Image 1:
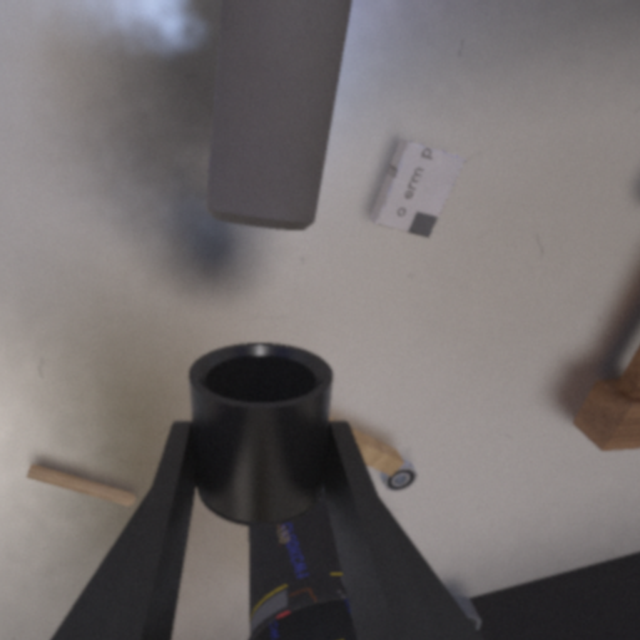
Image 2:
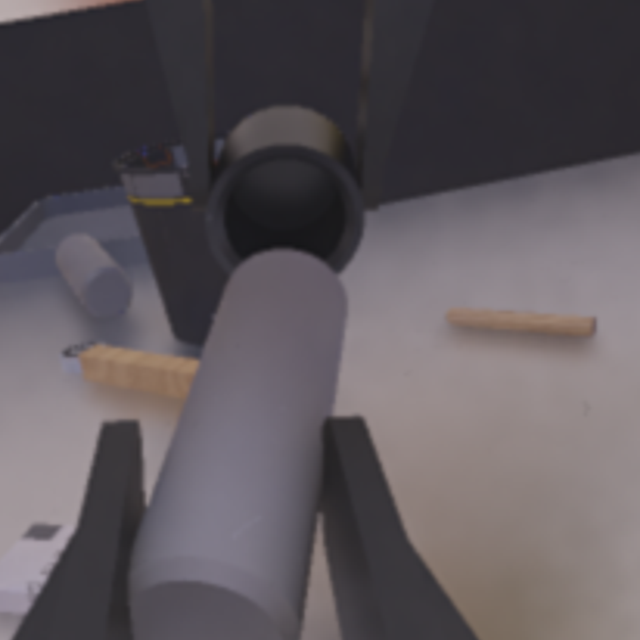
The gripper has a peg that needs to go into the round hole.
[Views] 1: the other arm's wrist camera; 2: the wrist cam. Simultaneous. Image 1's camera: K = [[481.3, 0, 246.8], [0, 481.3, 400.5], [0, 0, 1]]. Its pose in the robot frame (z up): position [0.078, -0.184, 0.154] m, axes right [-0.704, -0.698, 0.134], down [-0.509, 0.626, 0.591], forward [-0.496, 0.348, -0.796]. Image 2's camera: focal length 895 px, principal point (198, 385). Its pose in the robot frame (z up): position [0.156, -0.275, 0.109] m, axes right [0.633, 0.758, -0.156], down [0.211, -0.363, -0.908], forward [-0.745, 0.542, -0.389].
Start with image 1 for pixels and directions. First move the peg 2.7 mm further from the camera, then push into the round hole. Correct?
Not yet. That move goes the wrong way. Tilt the peg's rear end 7.2 degrees to the left and 6.3 degrees nearer to the camera, pivoting on its tip. Shift the peg 2.7 mm nearer to the camera. Then push it straight in.
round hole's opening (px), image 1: (260, 370)
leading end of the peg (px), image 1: (259, 223)
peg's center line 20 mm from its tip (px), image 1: (273, 104)
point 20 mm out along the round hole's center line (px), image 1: (261, 281)
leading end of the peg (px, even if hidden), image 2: (287, 300)
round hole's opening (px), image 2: (284, 223)
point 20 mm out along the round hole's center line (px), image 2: (284, 261)
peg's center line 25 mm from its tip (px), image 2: (265, 385)
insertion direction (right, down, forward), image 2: [0.08, -0.51, 0.86]
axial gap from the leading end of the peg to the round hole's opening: 30.5 mm
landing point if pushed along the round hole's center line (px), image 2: (286, 236)
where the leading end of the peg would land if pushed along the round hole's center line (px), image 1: (258, 365)
